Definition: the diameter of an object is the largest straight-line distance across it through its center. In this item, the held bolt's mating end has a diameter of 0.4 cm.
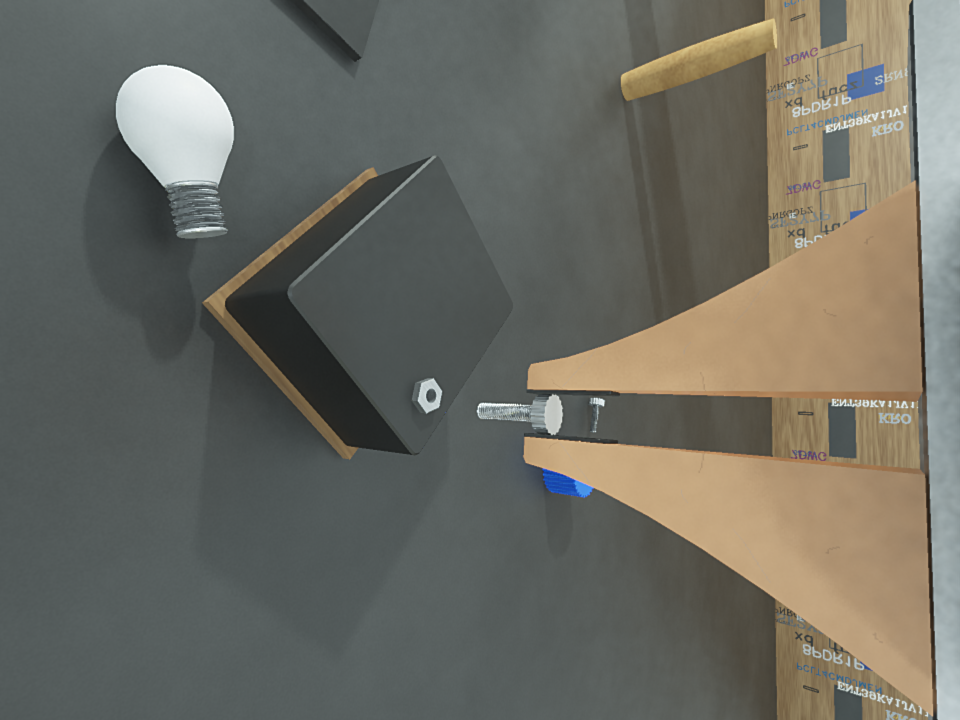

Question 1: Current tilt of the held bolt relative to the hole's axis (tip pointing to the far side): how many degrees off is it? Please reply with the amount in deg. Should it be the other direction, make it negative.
-3

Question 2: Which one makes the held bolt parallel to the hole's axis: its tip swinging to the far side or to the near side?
Far side

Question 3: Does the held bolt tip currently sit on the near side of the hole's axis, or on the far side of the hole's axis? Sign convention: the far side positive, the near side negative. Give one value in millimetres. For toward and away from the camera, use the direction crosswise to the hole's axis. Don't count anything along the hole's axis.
-8.8

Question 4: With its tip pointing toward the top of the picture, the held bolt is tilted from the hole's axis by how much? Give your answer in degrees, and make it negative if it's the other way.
0
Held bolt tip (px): (481,410)
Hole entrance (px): (431,395)
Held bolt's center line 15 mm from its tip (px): (532,413)
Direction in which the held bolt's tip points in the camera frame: [-0.82, 0.01, 0.57]
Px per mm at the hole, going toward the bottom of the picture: 3.3
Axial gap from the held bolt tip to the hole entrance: 26.3 mm
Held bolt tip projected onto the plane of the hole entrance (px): (409,406)
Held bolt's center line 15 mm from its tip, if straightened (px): (530,413)
